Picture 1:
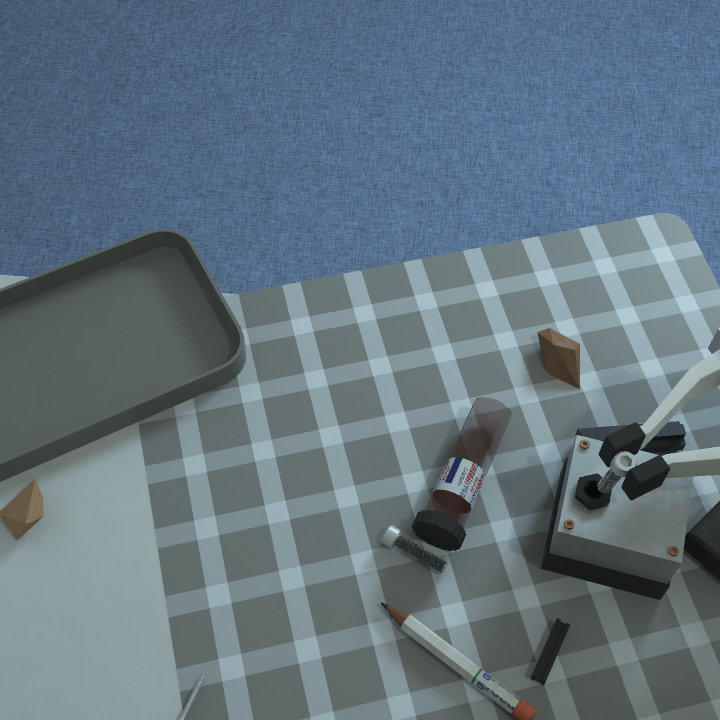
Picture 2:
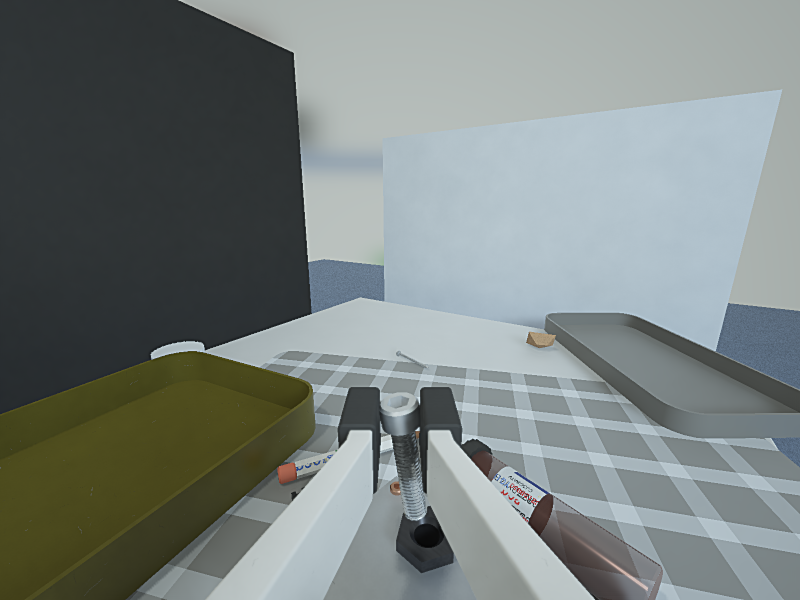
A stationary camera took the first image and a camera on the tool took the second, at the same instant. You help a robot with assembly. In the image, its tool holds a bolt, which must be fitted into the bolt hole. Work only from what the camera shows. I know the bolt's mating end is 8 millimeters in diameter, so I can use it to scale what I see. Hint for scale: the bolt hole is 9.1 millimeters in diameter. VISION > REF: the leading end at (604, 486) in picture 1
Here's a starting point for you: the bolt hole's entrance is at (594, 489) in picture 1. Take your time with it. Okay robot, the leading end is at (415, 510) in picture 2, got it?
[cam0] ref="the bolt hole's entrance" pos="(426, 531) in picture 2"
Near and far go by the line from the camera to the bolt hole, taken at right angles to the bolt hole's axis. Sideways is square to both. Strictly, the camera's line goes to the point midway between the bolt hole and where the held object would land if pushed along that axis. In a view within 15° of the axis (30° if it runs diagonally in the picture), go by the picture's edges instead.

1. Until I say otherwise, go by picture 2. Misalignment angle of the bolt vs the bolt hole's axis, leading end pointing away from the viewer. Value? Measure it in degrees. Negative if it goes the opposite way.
1.0
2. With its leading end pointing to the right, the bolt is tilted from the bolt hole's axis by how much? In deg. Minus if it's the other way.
7.9
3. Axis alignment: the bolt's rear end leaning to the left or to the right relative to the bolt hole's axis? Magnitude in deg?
left, 7.9°
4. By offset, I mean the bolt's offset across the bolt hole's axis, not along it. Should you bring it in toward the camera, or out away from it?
Out away from it
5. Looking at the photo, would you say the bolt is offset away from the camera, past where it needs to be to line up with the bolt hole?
No
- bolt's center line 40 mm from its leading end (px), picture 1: (625, 462)
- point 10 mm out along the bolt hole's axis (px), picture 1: (597, 482)
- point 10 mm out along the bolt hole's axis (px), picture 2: (427, 508)
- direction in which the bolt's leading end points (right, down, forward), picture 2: [0.14, 0.95, 0.26]
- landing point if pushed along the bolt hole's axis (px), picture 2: (415, 535)
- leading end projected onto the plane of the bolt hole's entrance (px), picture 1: (600, 494)
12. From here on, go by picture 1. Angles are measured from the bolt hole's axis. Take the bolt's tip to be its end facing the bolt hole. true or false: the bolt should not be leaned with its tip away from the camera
true
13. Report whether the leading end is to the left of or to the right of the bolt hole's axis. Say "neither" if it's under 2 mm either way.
right
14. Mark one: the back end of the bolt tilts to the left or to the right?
right
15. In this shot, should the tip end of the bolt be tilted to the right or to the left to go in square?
It should be tilted to the right.
